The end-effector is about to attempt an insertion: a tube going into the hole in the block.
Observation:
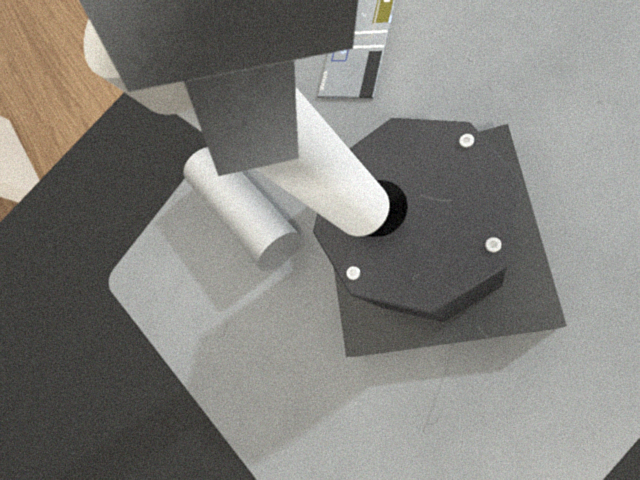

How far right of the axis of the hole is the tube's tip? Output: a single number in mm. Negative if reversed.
-4

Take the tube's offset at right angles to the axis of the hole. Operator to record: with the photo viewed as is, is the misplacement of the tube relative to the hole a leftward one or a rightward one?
Leftward

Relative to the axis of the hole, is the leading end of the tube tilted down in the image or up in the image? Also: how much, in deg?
2° down

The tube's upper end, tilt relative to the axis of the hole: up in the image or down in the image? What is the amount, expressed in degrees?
2° up

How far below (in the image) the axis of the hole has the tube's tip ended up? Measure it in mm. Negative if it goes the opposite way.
+3

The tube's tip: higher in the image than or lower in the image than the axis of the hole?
lower

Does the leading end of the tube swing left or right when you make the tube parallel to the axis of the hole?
left

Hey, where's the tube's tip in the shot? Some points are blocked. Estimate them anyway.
(362, 209)

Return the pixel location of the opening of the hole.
(377, 208)

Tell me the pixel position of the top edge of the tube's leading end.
(361, 185)

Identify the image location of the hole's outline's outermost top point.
(376, 180)

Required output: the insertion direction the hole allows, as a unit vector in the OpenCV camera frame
[0.35, 0.23, 0.91]

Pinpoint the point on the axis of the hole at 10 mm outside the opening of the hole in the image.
(371, 200)

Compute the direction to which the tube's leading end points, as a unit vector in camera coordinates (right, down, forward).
[0.43, 0.25, 0.87]

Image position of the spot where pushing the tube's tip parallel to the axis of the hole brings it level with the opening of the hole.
(368, 216)
